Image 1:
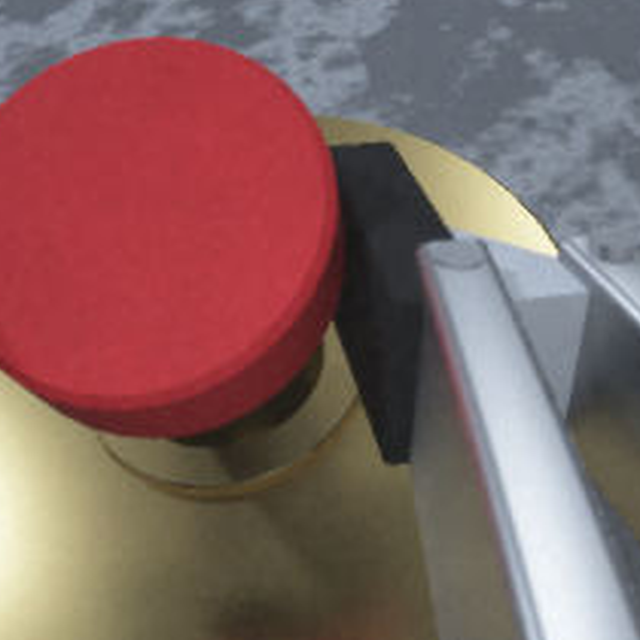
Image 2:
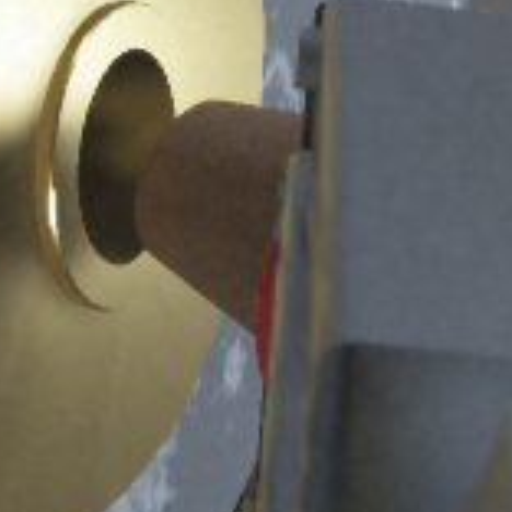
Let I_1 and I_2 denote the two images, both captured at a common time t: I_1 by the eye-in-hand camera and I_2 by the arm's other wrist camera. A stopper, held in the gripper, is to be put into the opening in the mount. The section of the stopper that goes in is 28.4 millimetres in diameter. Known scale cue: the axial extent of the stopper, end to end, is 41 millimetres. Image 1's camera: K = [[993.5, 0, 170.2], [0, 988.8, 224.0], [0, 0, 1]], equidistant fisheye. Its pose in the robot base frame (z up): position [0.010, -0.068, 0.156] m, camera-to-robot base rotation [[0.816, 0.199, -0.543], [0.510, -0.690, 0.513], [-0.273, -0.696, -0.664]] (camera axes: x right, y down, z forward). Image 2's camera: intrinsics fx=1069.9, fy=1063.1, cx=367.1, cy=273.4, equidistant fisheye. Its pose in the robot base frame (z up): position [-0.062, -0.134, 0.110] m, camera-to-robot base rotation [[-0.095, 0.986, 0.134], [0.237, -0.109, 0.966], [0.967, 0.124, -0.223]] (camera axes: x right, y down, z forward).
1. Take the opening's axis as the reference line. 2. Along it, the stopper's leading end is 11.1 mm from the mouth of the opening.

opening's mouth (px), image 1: (223, 361)
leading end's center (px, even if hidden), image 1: (207, 333)
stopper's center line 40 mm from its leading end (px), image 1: (128, 206)
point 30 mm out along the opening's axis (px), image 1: (165, 214)
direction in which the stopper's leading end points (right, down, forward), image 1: [0.22, 0.40, 0.89]
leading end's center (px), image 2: (197, 182)
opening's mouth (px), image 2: (131, 157)
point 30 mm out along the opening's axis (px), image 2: (348, 178)
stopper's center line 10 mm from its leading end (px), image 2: (257, 208)
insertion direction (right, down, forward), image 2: [-0.97, -0.12, 0.22]
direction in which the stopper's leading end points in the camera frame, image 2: [-0.81, -0.36, 0.46]
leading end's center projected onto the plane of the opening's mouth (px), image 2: (119, 174)
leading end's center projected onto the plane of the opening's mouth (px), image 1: (227, 381)
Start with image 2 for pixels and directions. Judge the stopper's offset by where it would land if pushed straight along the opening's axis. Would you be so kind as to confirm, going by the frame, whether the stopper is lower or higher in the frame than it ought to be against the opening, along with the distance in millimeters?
Lower, 2.4 mm
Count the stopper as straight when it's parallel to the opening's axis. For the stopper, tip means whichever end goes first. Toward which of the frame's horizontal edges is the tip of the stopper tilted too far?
Toward the top edge
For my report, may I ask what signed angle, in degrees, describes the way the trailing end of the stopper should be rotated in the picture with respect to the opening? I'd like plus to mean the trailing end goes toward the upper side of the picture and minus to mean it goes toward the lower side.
+13.7°
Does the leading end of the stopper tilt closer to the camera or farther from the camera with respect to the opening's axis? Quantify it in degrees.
farther, 16.6 degrees
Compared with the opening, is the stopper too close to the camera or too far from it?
Too close
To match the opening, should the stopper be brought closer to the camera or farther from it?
Farther
